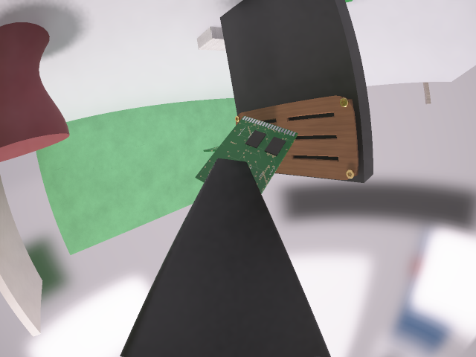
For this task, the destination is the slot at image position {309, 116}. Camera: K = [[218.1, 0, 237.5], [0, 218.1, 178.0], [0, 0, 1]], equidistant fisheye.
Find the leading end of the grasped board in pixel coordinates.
x=269, y=124
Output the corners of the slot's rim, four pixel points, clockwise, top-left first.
x=287, y=117, x=333, y=112, x=334, y=116, x=287, y=120
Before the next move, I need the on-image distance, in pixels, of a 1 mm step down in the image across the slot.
1.3
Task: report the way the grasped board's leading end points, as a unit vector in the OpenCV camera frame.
[0.54, -0.77, 0.33]
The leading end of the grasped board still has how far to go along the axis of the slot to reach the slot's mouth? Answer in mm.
33.7 mm
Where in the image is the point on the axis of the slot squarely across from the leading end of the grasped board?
x=280, y=120
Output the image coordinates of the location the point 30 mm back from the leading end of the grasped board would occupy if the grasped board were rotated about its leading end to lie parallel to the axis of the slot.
x=234, y=130
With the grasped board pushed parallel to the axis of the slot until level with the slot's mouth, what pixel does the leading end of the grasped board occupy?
x=298, y=119
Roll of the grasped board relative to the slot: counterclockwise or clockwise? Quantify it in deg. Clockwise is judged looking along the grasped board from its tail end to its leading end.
Clockwise, 29 deg
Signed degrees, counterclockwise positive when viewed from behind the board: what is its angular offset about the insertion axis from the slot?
-29
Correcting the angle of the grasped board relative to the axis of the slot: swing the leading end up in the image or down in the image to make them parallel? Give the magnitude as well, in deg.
Down, 35 deg
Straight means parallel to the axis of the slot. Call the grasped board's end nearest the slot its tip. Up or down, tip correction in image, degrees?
Down 35°
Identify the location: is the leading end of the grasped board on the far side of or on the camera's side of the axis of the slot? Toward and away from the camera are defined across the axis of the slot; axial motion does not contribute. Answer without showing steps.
Far side
